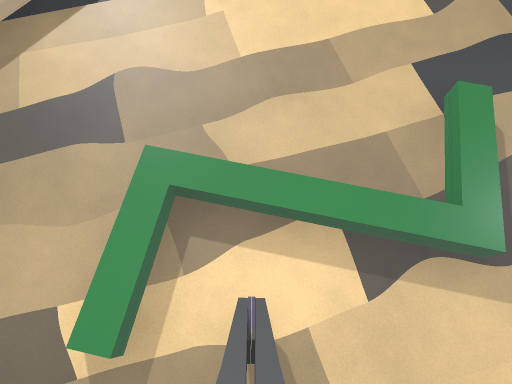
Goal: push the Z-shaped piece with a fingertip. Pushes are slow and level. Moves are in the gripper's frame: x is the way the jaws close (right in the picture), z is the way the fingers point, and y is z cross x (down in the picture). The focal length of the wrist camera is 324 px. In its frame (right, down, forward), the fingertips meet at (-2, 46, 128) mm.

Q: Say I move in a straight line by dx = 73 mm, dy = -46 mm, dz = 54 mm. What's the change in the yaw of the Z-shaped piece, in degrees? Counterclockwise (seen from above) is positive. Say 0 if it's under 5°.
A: 13
